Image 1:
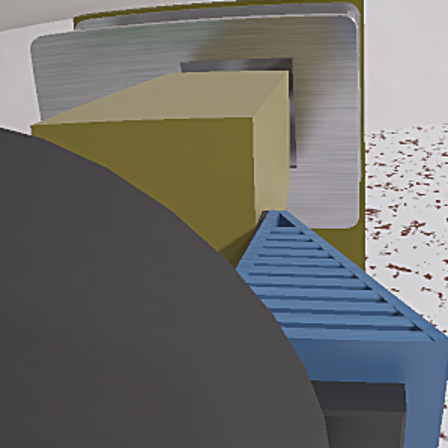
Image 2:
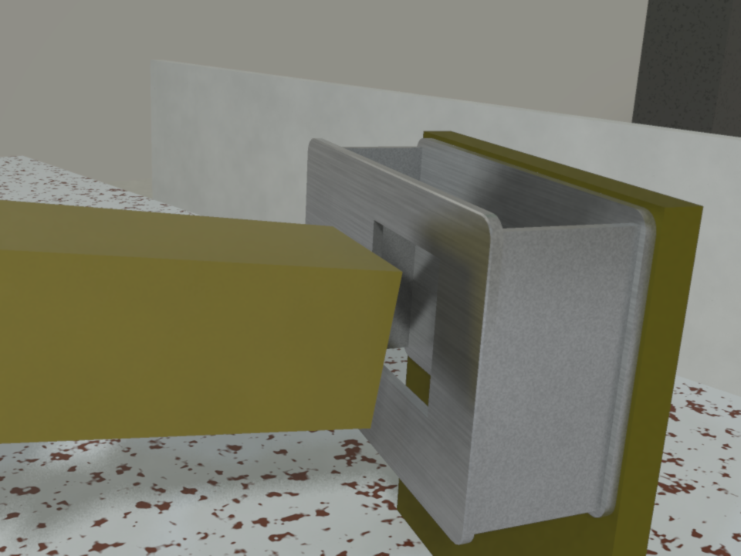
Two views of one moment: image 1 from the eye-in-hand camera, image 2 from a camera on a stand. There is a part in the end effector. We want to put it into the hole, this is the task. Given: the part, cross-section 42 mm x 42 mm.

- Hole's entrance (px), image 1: [237, 115]
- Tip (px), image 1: [230, 130]
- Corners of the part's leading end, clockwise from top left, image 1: [170, 73], [289, 70], [289, 187], [175, 188]
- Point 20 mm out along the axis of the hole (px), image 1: [226, 131]
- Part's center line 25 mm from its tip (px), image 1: [218, 143]
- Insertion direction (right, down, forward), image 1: [0.01, -0.46, 0.89]
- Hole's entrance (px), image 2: [399, 313]
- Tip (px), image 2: [350, 322]
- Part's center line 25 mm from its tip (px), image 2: [263, 320]
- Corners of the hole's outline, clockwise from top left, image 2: [373, 219], [440, 258], [427, 417], [366, 357]
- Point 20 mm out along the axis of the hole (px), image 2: [330, 319]
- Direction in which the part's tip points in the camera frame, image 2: [0.88, 0.04, 0.47]
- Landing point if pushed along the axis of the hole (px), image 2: [398, 318]
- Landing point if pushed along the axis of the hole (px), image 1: [238, 119]
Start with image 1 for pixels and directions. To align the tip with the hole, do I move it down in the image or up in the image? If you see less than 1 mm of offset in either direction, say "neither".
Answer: Up
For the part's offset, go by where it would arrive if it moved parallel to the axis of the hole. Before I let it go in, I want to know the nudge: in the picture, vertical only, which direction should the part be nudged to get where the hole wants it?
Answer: Up
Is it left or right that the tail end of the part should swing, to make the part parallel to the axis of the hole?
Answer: Left
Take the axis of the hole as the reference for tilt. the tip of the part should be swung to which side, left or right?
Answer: right
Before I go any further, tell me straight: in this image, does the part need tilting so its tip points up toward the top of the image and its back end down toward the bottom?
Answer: Yes
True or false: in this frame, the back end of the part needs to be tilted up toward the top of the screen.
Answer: False
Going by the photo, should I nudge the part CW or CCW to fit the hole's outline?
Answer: Nudge it 1.8° CCW.
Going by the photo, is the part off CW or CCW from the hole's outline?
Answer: It's off 1.8° CW.
